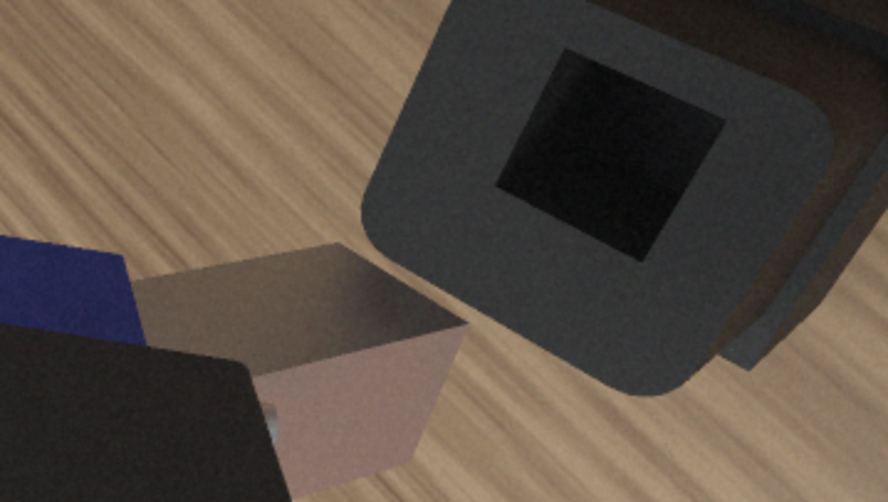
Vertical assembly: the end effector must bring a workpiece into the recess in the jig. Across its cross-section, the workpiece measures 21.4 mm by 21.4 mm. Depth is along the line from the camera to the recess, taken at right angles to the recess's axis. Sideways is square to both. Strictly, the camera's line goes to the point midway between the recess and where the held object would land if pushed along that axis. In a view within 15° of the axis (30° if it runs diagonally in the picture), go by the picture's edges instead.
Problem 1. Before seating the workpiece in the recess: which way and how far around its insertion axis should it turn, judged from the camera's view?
clockwise 5°
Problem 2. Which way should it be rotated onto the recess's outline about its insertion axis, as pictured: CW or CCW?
CW
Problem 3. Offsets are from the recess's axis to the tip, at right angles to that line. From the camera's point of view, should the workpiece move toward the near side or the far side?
Toward the near side.
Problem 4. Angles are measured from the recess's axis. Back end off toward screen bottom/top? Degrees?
Toward screen top, 11°
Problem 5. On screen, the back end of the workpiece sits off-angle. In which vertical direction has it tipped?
Up
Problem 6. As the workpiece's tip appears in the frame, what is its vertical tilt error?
Tip tilted down
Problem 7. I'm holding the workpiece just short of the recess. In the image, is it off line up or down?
down
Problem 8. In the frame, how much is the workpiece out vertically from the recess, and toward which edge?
7.8 mm, toward the bottom edge
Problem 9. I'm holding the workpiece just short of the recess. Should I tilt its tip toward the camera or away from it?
Away from the camera.
